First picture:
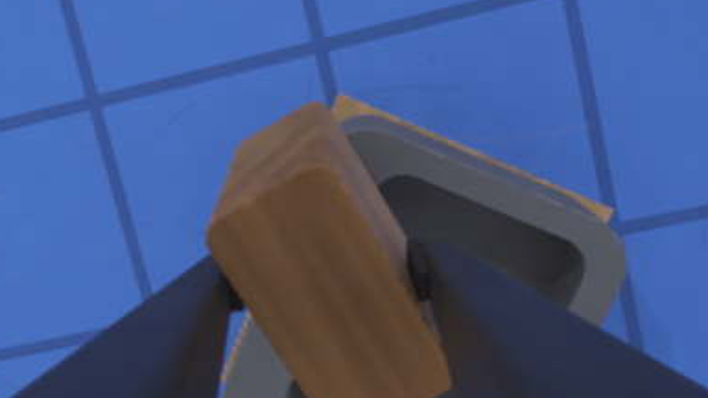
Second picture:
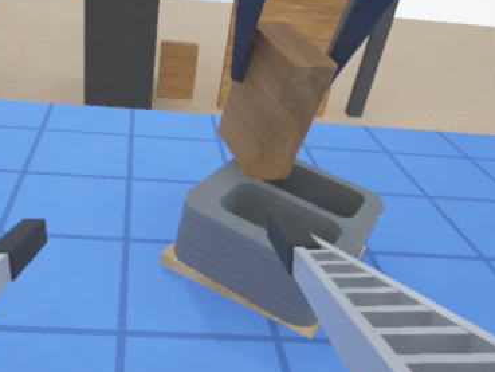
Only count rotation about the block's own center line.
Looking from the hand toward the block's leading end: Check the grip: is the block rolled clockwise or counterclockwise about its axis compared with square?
counterclockwise
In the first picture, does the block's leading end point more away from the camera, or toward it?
away
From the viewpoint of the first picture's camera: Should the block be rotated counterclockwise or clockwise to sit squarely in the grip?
clockwise
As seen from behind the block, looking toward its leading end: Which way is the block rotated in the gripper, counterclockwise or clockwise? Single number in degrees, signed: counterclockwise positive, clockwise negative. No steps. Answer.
27.4
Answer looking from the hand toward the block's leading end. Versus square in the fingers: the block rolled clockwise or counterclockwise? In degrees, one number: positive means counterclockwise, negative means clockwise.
27.4
